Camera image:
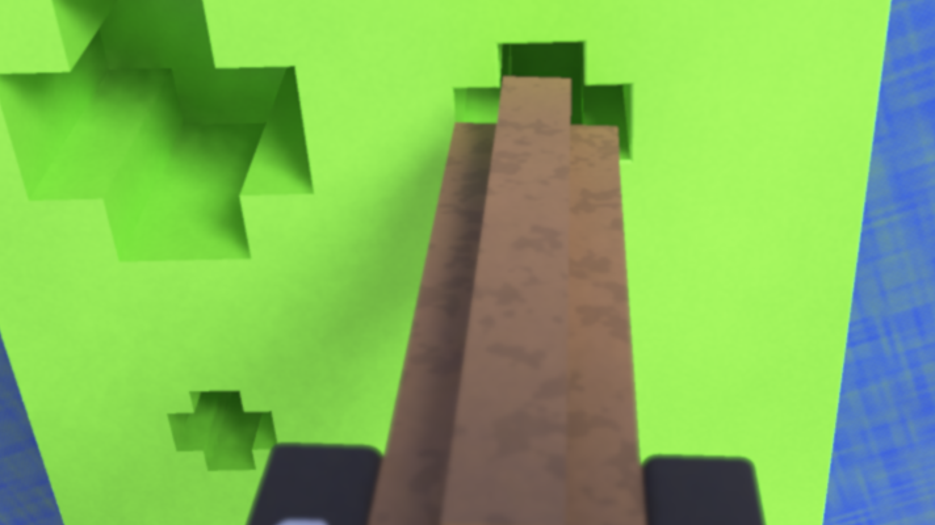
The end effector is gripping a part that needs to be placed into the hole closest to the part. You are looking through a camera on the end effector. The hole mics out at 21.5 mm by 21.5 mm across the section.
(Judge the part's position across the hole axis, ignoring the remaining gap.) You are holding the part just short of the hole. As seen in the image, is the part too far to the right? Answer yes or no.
No

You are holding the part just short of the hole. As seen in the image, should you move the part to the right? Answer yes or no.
Yes

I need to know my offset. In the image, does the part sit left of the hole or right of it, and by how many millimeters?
Left of it, 0.9 mm

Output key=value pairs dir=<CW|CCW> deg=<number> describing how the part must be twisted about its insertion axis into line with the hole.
dir=CCW deg=3

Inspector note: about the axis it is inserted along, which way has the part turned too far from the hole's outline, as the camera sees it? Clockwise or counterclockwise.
clockwise

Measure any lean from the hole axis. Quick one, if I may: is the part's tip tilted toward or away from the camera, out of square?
Away

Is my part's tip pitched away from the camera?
Yes.

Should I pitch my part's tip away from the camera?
No.
